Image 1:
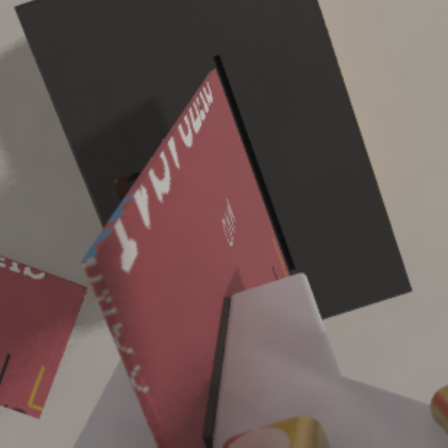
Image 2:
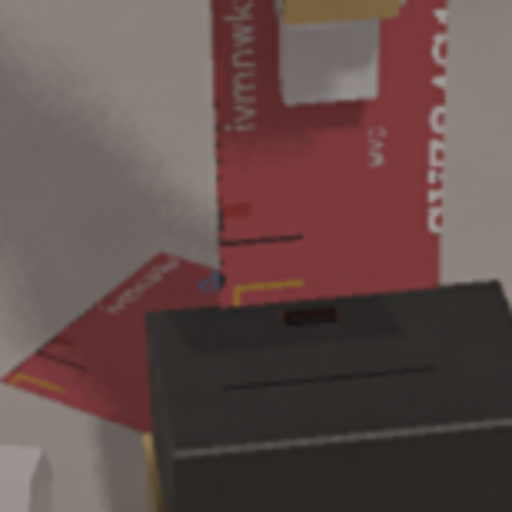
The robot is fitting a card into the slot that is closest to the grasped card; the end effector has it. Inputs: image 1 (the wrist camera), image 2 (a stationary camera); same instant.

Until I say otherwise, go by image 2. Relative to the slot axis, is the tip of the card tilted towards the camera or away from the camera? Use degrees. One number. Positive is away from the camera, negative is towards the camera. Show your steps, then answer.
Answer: If it were straight, the card would be seen about 58° from end-on
It's seen about 58° from end-on
Its tail end leans 58 - 58 = 0°
=> 0
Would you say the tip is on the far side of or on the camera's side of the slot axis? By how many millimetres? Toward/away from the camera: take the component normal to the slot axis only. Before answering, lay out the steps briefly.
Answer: Image 2: tip at (330, 296), slot at (329, 378)
Image 1: tip at (259, 198), slot at (255, 165)
Let g be the gap along the axis, d the offset away from image 2's camera, and s the offset to the right in image 2
s ≈ 0.4 mm
In image 2 it looks 20.0 mm out along the axis: 0.83 g + 0.56 d = 20.0
In image 1 it looks 1.5 mm across the axis (right is positive): -0.96 d - 0.27 s = 1.5
Solving: g = 25.2 mm, d = -1.7 mm
=> camera's side, 1.7 mm
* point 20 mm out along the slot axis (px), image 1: (252, 193)
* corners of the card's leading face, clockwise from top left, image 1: (213, 76), (218, 75), (303, 313), (299, 314)
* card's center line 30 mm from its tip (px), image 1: (255, 263)
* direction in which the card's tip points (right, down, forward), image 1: [0.00, -0.16, 0.99]
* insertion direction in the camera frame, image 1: [0.00, -0.16, 0.99]
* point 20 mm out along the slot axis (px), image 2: (328, 311)
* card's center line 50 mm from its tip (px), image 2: (329, 113)
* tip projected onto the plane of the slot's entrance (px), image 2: (330, 382)
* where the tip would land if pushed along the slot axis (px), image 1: (262, 163)
